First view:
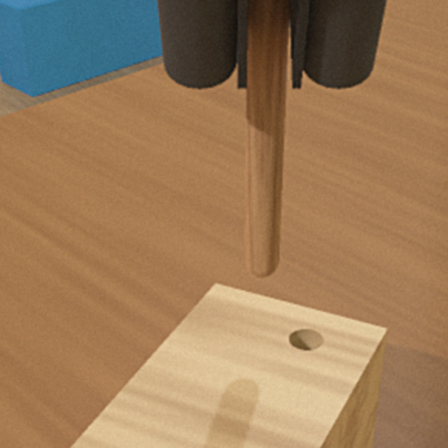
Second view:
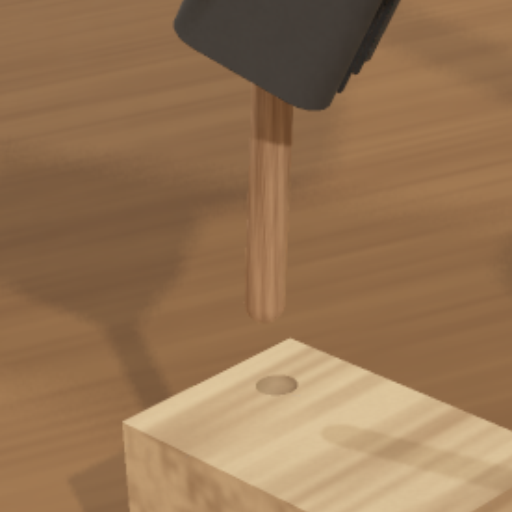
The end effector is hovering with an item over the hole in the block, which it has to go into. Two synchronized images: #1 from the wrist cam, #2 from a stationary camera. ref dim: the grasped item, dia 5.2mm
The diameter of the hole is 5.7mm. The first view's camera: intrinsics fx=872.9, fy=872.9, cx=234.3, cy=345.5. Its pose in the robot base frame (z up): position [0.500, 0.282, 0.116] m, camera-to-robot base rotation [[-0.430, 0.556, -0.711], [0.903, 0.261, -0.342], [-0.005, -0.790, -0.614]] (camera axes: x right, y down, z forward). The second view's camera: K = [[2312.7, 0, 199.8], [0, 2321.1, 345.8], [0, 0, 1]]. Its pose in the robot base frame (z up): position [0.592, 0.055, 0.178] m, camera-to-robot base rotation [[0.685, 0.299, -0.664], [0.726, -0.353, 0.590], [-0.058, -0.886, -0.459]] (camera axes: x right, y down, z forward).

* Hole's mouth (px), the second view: (276, 385)
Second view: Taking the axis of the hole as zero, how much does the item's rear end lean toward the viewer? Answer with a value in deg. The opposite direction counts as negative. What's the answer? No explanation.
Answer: 1
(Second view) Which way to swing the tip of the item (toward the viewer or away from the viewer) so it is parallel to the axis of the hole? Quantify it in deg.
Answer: 1 degree toward
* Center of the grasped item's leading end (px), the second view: (263, 320)
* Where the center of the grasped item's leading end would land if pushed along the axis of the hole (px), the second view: (268, 412)
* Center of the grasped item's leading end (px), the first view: (261, 274)
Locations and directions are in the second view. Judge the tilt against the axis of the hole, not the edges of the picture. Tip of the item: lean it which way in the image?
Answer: Right
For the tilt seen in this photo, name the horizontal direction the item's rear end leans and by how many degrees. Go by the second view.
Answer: Right, 5°
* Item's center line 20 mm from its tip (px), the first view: (264, 156)
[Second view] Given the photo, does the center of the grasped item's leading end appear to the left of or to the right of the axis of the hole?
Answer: Left
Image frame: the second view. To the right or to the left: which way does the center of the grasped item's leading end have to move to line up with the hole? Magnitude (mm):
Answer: 1.3 mm right
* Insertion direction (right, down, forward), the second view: [0.06, 0.89, 0.46]
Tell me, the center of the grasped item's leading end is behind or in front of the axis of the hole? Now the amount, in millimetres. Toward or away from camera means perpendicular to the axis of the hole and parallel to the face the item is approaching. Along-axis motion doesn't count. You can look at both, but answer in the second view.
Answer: 7.5 mm in front
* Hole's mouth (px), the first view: (306, 339)
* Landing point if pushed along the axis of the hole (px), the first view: (260, 345)
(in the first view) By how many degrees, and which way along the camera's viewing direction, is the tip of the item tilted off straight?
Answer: 5° away from the camera
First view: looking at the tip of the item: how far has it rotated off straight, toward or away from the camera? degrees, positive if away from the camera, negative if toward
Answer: +5°
